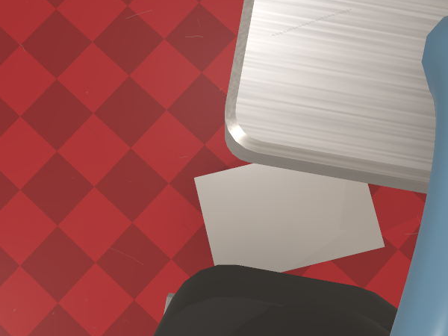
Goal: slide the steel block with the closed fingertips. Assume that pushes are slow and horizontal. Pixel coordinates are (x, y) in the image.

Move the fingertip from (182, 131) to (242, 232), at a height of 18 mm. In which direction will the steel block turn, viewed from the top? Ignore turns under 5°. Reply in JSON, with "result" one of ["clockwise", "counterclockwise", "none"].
{"result": "counterclockwise"}
